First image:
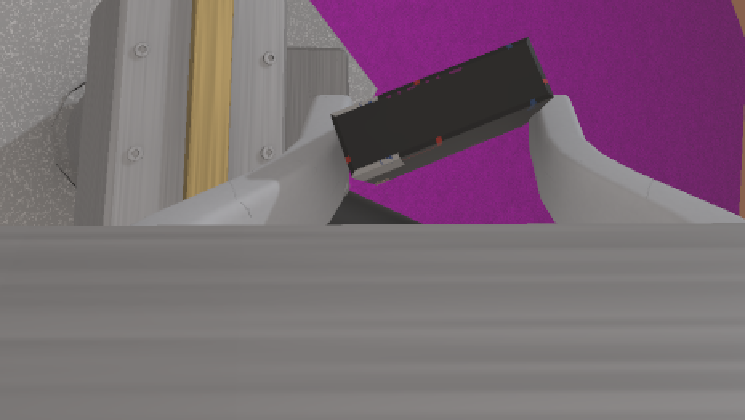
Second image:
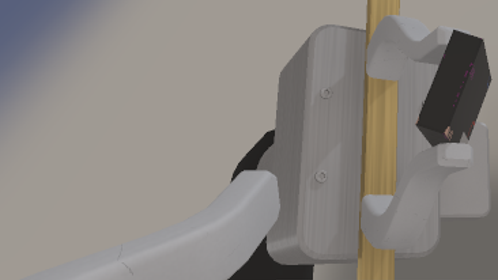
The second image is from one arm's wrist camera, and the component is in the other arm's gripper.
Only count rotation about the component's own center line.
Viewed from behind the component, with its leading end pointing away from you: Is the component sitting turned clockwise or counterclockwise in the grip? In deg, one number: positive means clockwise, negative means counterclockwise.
-21
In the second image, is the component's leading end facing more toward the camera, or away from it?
Toward
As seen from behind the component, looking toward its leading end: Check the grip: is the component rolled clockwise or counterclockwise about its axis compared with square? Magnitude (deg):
Counterclockwise, 21°
